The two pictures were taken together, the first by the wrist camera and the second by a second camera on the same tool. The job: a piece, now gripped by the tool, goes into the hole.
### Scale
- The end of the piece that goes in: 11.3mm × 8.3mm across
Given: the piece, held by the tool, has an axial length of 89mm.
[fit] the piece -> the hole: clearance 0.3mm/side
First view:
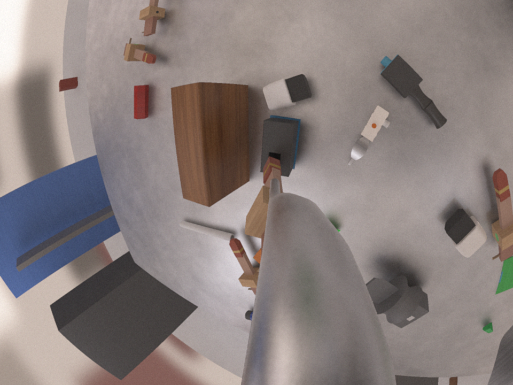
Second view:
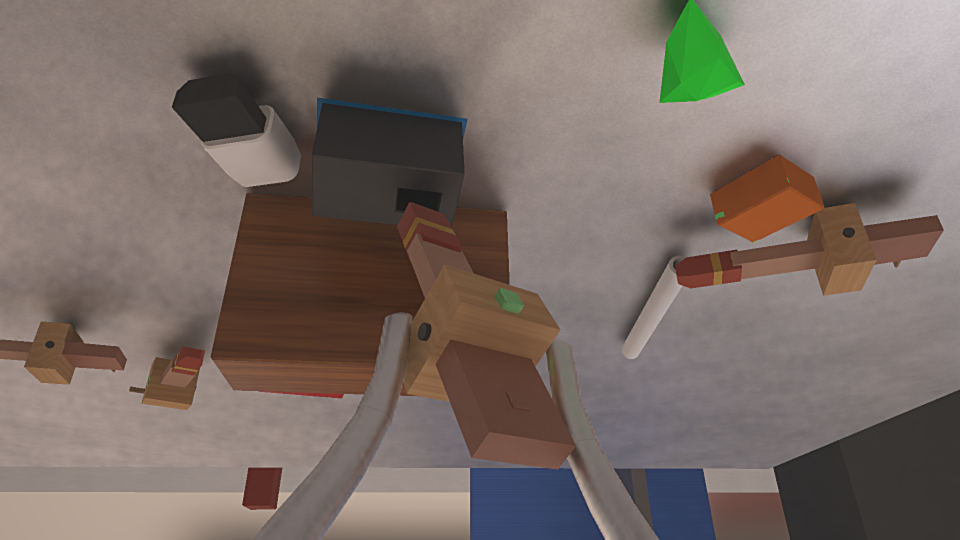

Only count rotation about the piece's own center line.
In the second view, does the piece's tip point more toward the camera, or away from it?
away

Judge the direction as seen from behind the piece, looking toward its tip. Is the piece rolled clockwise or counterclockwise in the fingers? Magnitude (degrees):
17° clockwise
